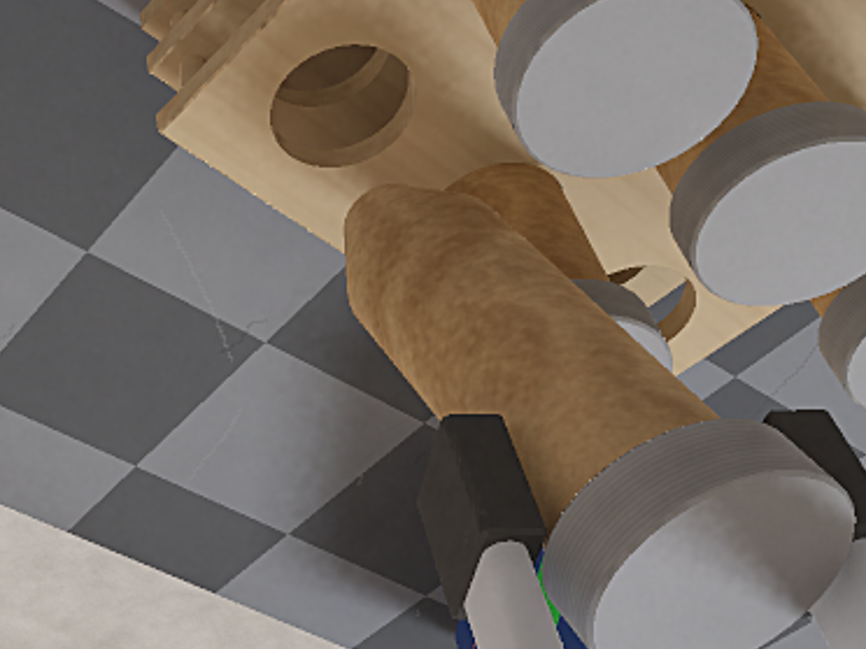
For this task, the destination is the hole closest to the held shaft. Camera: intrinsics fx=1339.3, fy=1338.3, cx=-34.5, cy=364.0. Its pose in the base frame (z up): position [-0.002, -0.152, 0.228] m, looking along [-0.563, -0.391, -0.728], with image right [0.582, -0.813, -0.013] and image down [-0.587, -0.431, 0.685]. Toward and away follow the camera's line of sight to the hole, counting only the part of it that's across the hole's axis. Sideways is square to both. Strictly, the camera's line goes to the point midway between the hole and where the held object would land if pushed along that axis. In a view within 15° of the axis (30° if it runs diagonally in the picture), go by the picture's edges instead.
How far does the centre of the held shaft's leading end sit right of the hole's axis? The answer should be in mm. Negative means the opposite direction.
0.0

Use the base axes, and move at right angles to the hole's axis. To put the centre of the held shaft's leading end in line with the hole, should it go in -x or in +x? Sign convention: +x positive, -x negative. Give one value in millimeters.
0.0

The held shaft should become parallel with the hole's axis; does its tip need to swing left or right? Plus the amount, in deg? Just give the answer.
right, 15°

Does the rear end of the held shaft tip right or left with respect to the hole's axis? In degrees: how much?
right, 15°

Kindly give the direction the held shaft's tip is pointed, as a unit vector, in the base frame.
[-0.24, 0.09, -0.97]

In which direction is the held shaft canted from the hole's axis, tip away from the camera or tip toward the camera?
away

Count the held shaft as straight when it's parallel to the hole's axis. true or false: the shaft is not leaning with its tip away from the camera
false

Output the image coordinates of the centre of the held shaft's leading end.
(381, 219)

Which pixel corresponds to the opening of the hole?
(342, 108)

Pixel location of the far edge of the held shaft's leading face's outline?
(391, 247)

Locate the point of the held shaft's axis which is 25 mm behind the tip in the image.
(466, 310)

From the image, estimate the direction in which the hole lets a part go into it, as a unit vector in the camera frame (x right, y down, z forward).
[0.01, -0.69, 0.73]

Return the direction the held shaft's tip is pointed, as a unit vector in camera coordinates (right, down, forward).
[-0.20, -0.57, 0.80]

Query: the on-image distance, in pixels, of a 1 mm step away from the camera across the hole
5.0

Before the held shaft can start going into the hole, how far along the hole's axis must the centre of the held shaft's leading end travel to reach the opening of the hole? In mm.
29.8 mm

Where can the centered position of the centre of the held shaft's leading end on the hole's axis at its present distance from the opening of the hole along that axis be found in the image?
(381, 219)

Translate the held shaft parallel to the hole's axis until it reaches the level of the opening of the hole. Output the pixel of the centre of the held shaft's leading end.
(342, 108)
